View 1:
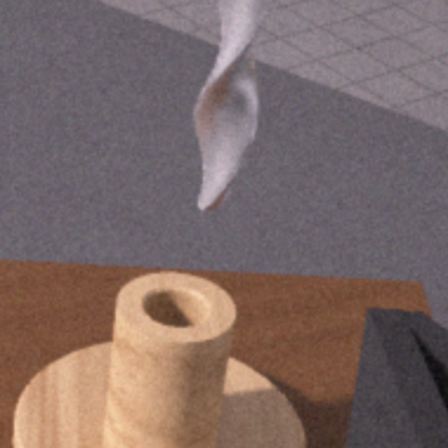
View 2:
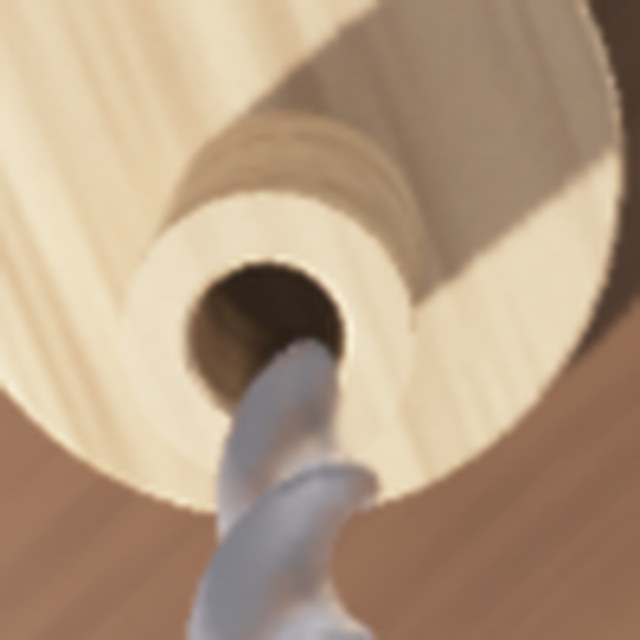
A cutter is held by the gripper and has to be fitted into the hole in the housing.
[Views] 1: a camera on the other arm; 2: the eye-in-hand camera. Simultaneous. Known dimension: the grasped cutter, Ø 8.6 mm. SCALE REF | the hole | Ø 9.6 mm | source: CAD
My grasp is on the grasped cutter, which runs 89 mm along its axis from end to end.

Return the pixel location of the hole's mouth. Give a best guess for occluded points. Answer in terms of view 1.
(176, 306)

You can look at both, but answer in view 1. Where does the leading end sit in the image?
(214, 194)

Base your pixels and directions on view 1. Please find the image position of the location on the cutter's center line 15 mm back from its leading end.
(227, 101)

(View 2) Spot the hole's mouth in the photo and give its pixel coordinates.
(267, 341)

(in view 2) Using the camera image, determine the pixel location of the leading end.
(306, 415)

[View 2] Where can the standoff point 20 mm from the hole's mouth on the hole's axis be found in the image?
(247, 431)

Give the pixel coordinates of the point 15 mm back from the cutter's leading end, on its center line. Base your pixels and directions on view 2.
(296, 511)

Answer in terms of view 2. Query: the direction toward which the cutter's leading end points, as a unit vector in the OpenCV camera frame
[0.05, -0.47, 0.88]

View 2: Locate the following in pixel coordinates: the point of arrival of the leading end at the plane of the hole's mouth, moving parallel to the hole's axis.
(320, 327)

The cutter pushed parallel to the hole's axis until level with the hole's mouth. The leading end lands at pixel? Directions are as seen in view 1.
(198, 309)

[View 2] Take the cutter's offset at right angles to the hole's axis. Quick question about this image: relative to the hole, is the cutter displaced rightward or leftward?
It's displaced rightward.

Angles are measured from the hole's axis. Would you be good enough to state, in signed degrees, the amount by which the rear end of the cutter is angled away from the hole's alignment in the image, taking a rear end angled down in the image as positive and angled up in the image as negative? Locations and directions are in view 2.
+3°

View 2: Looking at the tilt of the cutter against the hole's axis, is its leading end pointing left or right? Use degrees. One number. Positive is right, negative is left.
-1

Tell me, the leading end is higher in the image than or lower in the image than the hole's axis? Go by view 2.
higher

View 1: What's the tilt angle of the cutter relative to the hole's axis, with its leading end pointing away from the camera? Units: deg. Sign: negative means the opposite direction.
3
